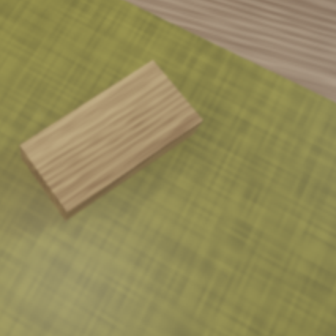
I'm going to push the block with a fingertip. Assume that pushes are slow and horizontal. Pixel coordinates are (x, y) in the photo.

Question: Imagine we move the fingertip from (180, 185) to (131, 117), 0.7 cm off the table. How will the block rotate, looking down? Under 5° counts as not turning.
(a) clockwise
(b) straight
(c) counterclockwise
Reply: c
